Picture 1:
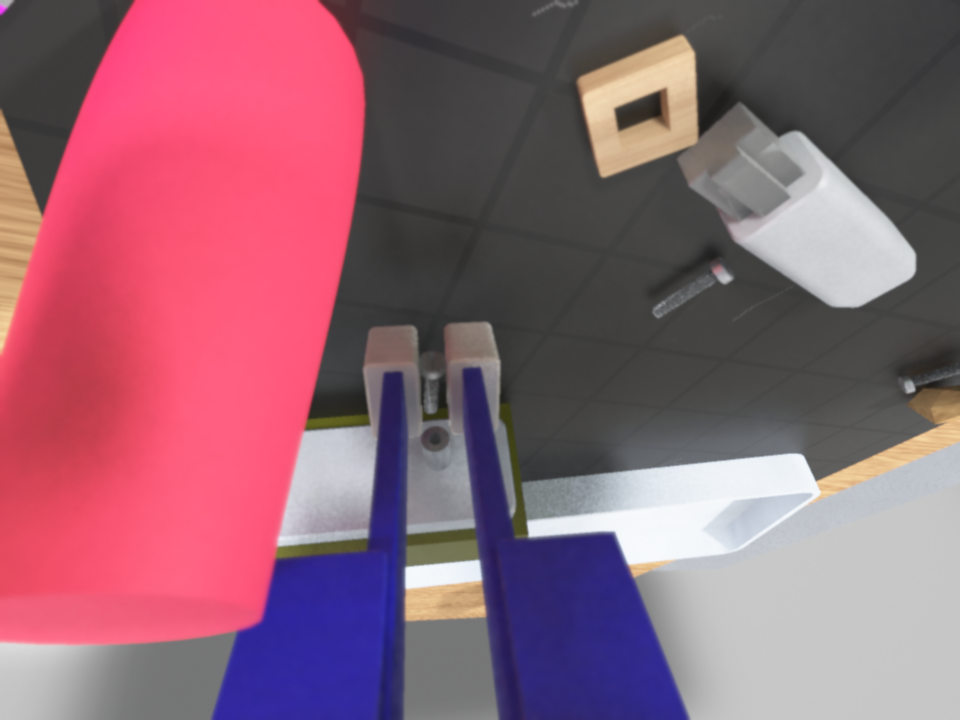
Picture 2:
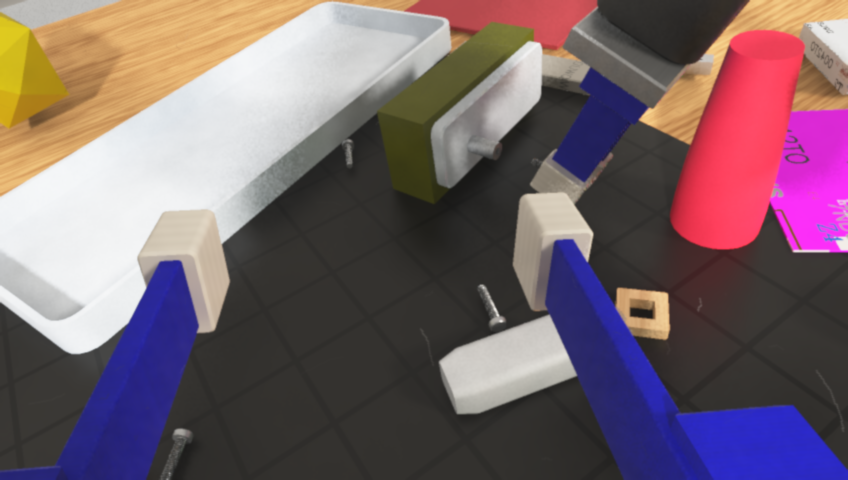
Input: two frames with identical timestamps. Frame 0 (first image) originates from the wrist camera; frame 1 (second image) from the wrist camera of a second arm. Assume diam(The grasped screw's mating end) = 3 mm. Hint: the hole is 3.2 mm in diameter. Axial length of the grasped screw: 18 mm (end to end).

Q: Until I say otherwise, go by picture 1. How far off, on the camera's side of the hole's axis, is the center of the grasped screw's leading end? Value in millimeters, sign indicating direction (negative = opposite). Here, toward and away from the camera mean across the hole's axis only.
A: 0.1
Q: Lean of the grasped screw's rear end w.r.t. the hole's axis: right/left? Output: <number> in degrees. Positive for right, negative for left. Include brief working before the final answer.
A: Tip at [430, 408]
10 mm back along its center line: [431, 383]
If it were straight, that would be at [427, 384]
The difference has a component of 4.6 px right
At about 4.84 px/mm, that's 4.6 / 4.84 = 1.0 mm
Its rear end leans asin(1.0 / 10) = 6° that way, so its tip points left
=> 6
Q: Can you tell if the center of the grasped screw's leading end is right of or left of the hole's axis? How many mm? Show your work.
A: Tip at [430, 408], hole at [435, 438]
Gap along the axis ≈ 16.0 mm
Pushed straight in, it lands at [435, 439]
Its miss has a component of 0.1 px left
Scale that way ≈ 4.05 px/mm
Offset = 0.1 / 4.05 = 0.0 mm
=> 0.0 mm
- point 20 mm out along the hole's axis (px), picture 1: [429, 398]
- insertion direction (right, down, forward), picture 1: [-0.01, 0.56, 0.83]
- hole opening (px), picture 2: [497, 151]
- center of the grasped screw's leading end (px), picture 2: [533, 161]
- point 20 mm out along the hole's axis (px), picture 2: [542, 164]
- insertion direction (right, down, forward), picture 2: [-0.80, -0.34, 0.50]
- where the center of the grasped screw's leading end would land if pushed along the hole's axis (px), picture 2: [497, 151]
